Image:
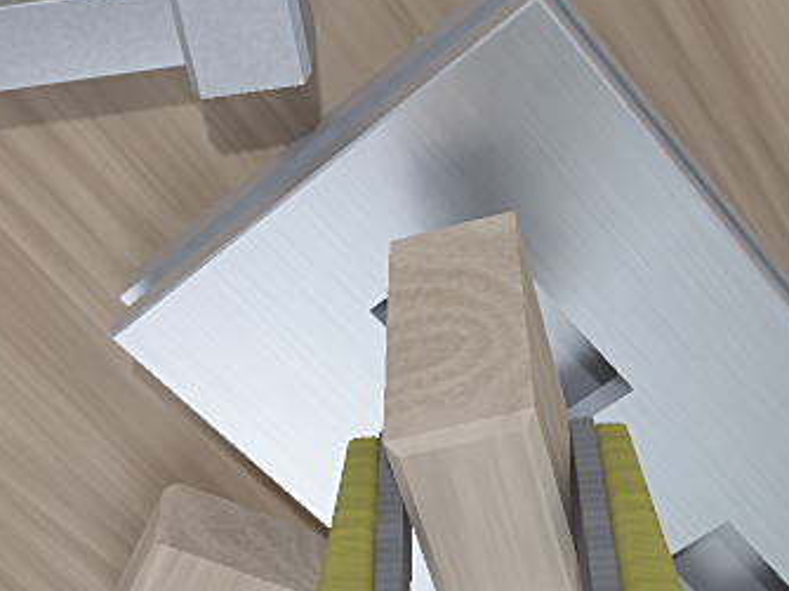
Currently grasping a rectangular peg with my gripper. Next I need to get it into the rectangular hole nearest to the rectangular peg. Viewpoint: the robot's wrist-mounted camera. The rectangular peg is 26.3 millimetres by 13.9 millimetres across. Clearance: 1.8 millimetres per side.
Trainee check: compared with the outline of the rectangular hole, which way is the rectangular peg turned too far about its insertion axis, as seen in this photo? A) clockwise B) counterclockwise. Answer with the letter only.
A
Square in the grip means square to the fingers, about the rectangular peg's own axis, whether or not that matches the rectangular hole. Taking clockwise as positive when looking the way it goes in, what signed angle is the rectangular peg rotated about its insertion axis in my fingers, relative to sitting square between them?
-11°
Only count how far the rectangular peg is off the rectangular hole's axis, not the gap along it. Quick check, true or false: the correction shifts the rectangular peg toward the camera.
False
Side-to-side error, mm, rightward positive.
-2.4 mm
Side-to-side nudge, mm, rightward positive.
2.4 mm
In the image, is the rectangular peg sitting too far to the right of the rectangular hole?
No
